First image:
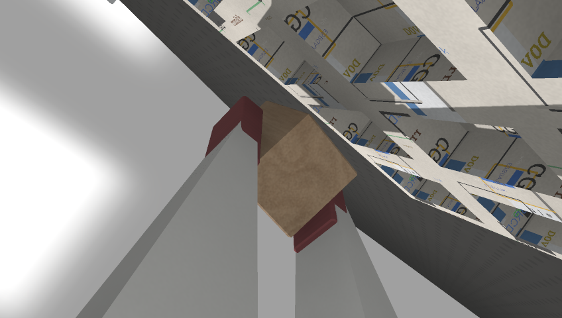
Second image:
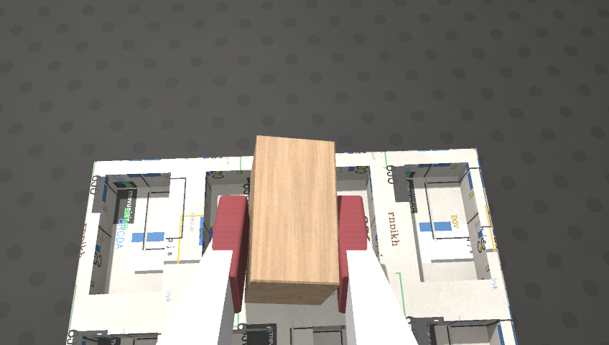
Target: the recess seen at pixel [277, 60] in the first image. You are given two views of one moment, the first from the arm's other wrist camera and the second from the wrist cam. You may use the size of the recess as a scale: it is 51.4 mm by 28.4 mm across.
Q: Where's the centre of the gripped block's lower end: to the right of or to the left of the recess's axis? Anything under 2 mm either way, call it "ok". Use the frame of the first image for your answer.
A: Right
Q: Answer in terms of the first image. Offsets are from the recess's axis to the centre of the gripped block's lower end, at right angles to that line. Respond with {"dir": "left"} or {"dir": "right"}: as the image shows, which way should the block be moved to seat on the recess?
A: {"dir": "left"}
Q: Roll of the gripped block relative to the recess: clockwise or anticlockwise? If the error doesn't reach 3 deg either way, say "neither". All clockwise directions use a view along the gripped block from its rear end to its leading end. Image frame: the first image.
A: neither
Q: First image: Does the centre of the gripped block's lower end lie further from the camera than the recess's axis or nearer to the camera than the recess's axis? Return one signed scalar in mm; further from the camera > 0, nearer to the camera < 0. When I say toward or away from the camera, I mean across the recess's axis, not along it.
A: -3.1
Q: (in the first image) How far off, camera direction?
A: 3.1 mm too close to the camera.
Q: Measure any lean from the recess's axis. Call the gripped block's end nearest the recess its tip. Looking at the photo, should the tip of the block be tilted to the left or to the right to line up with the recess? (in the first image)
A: To the left.
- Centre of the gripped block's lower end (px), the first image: (307, 132)
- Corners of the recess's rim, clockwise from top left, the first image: (235, 41), (267, 25), (330, 83), (284, 84)
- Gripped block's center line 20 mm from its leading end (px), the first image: (268, 168)
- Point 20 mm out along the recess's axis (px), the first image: (245, 101)
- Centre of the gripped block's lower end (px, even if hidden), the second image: (283, 236)
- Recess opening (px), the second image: (341, 222)
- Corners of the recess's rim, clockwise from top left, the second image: (305, 167), (369, 165), (382, 283), (310, 286)
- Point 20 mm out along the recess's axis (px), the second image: (345, 206)
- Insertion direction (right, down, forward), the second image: [0.00, 0.41, 0.91]
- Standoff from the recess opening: 15.2 mm
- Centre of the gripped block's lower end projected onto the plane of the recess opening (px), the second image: (284, 247)
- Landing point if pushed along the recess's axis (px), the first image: (332, 100)
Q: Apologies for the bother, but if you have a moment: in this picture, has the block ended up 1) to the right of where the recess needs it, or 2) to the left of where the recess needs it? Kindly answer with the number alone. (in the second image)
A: 2
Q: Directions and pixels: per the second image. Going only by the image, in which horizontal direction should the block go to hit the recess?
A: Rightward
